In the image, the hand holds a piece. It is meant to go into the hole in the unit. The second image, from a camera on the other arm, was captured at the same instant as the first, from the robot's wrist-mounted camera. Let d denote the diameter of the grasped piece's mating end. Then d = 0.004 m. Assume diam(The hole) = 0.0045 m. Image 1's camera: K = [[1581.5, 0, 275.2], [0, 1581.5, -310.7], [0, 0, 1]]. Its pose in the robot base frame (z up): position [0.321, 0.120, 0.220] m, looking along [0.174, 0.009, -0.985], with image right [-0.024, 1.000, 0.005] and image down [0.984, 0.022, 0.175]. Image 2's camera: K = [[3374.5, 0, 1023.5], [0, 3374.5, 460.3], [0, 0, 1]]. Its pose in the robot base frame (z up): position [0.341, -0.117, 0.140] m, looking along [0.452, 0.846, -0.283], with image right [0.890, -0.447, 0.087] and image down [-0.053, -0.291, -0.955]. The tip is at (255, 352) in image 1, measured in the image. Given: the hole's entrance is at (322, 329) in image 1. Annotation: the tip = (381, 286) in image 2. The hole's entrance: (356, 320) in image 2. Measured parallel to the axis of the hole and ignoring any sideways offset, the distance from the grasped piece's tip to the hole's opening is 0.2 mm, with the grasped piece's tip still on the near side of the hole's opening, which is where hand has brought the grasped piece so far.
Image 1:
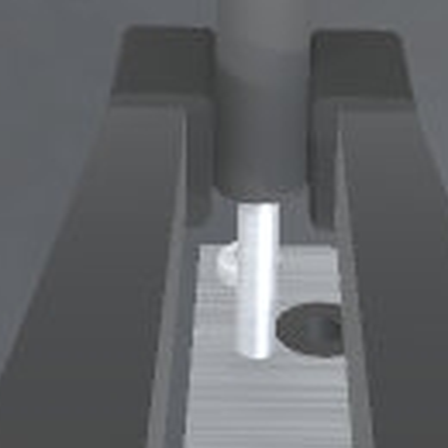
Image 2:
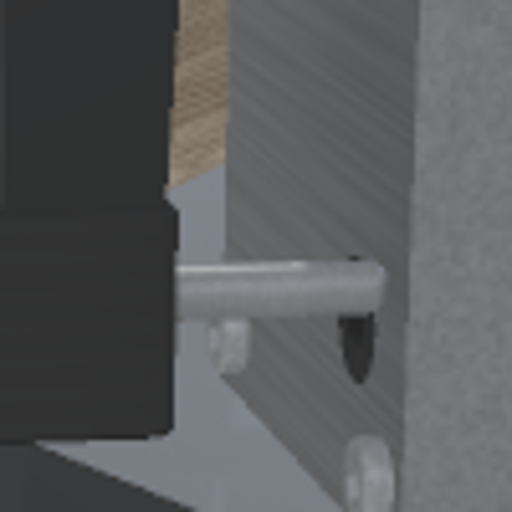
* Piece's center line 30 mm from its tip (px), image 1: (262, 65)
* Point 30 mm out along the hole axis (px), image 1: (330, 50)
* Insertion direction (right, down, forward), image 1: [-0.02, 0.98, 0.17]
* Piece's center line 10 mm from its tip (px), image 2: (248, 291)
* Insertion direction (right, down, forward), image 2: [0.89, -0.05, 0.45]
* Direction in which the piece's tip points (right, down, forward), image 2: [0.89, -0.06, 0.45]
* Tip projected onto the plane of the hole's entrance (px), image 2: (384, 286)
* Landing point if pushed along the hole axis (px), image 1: (255, 353)

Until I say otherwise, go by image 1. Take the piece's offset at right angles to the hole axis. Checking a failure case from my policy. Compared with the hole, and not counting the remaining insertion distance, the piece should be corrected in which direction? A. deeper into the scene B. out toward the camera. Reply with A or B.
A

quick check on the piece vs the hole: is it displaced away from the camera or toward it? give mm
toward the camera, 4.6 mm

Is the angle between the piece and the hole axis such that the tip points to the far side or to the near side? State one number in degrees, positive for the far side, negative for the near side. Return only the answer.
0

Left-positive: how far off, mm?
6.6 mm

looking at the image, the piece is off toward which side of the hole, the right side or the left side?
the left side

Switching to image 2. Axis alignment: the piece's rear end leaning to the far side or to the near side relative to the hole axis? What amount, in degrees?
0 degrees

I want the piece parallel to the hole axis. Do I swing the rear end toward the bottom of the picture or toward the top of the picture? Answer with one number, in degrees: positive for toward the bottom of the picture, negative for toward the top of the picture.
0
